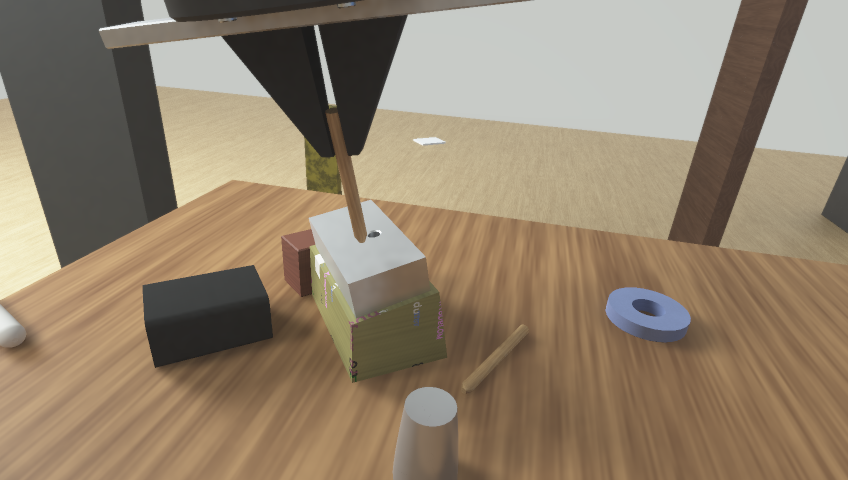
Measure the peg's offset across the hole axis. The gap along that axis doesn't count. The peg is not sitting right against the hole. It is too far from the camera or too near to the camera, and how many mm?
Too near to the camera, by 19 mm.

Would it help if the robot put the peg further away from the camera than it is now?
Yes

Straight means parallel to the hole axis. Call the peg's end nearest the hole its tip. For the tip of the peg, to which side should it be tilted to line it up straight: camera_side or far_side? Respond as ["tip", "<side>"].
["tip", "camera_side"]

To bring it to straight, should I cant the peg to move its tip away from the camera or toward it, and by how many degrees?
Tip toward the camera, 8°

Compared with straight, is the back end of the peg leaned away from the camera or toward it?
Toward the camera

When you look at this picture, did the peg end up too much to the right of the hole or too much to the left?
left

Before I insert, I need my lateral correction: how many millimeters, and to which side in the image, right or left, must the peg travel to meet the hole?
6 mm, right

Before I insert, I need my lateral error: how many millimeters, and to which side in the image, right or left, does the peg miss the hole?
6 mm, left
